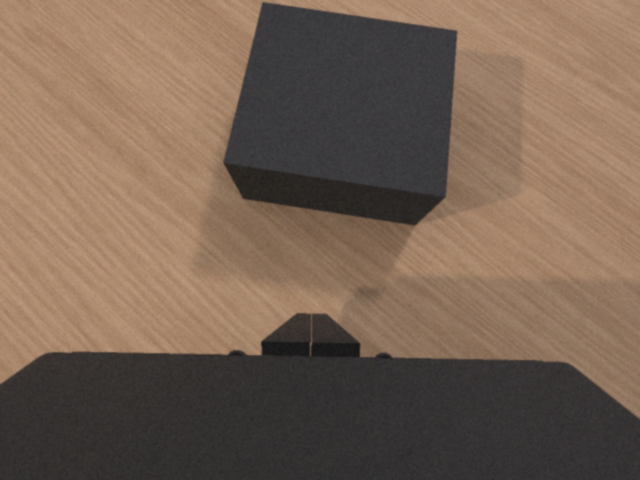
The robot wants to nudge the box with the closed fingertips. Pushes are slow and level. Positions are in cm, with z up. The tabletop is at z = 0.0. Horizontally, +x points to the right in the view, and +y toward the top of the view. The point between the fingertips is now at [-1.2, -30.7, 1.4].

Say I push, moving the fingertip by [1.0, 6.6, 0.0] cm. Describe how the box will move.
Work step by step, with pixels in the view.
The push goes from [311, 317] to [335, 160].
In the view, it goes mostly up.
The center of mass is at [343, 120]. Projected to the push's height, it's at [342, 125].
The push's line passes through the center of mass.
Pushing up, through the center of mass, slides it with almost no turn.
Answer: It slides along with almost no turn.

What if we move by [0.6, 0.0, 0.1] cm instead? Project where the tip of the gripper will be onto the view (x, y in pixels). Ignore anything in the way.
[327, 317]
